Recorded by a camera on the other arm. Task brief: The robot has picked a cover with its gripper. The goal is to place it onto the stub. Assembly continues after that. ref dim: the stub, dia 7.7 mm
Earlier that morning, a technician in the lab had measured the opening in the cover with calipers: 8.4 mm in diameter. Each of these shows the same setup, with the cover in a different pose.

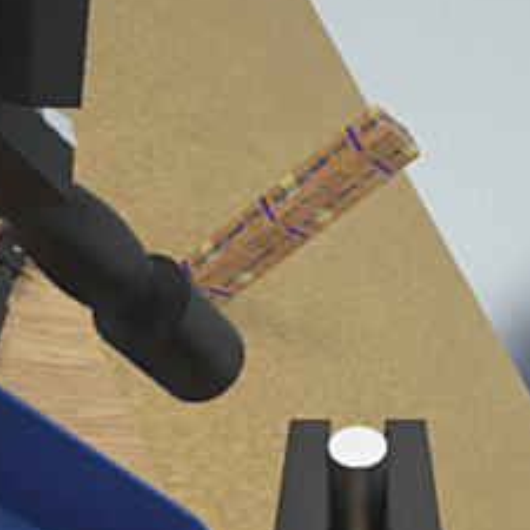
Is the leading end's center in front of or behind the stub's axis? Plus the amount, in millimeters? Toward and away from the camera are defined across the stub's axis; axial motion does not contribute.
behind, 15.9 mm
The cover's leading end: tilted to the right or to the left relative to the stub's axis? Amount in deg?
right, 17.1°
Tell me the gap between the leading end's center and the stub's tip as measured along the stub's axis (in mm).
4.0 mm

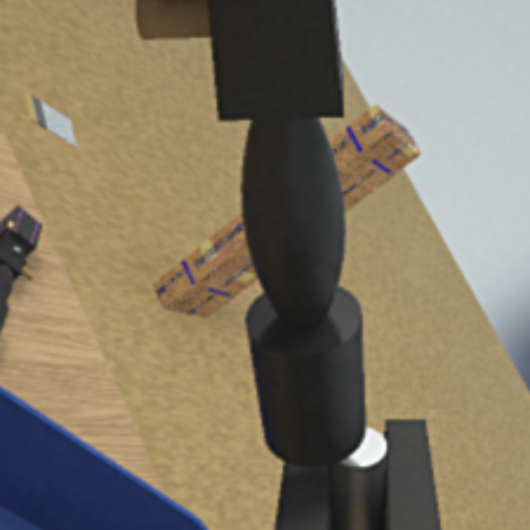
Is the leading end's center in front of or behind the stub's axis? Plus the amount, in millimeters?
in front, 2.6 mm
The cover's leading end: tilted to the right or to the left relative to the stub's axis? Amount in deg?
right, 2.0°
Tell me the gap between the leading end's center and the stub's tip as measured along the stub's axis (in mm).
5.4 mm

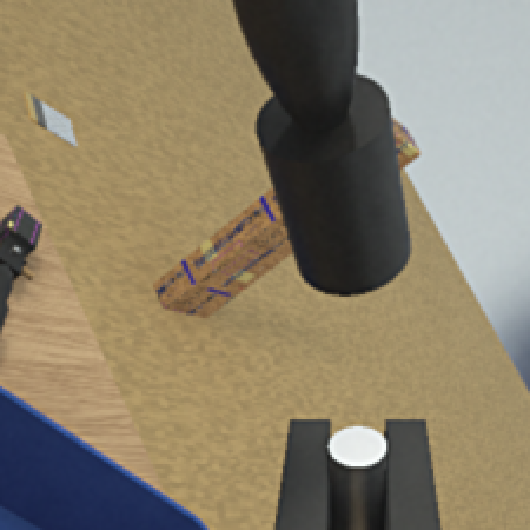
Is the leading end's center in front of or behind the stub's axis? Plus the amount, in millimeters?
behind, 1.8 mm
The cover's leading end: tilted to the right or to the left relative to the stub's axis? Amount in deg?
right, 9.2°
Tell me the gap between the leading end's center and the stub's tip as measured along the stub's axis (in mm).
28.7 mm

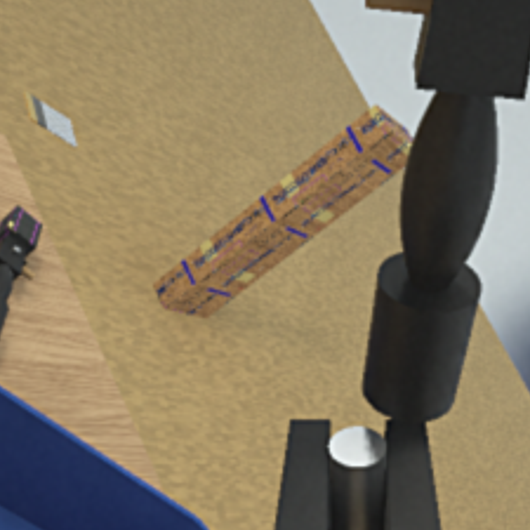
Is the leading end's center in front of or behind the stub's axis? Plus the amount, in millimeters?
behind, 9.0 mm
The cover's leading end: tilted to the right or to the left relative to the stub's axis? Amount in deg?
left, 6.0°
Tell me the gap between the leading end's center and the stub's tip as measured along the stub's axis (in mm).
2.2 mm

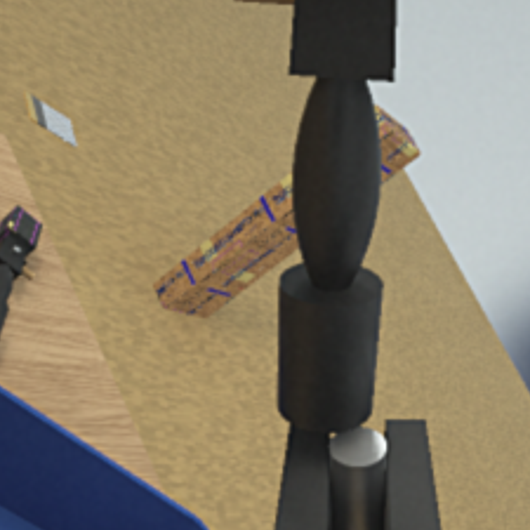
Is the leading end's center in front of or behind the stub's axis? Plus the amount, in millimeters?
behind, 6.1 mm
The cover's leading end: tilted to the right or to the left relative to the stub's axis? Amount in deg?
left, 3.9°
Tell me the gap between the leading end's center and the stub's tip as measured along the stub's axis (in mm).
1.6 mm

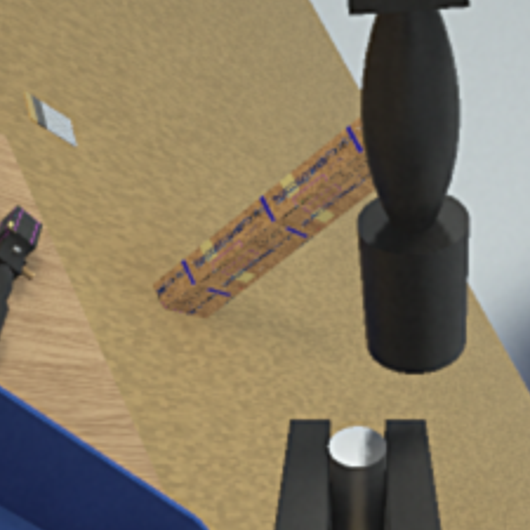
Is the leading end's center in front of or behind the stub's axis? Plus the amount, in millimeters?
behind, 8.5 mm
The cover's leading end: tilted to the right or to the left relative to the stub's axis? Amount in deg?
right, 3.7°
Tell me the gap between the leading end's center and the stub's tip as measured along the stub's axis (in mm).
11.3 mm

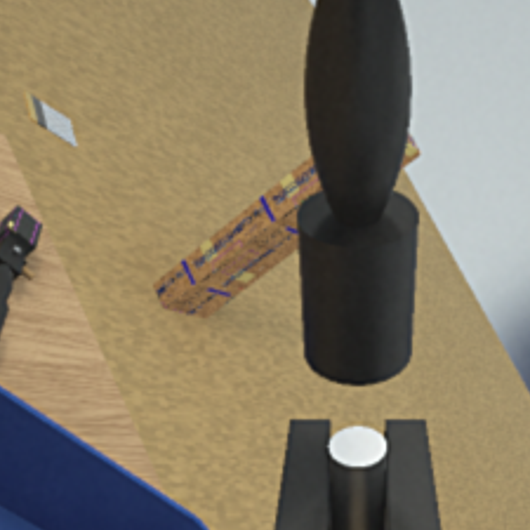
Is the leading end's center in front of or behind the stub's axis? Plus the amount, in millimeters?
0.0 mm
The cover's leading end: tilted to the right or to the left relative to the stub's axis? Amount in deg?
0.0°
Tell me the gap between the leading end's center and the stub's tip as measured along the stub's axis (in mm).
16.0 mm

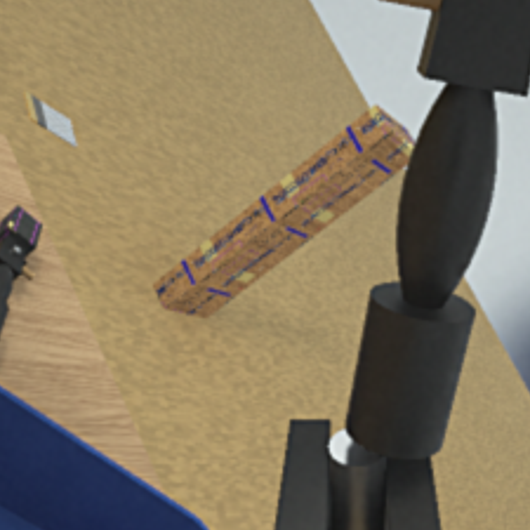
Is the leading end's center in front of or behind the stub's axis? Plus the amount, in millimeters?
in front, 0.6 mm
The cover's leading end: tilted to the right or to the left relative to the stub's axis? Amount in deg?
left, 9.6°
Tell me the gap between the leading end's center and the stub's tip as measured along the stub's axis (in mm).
2.6 mm
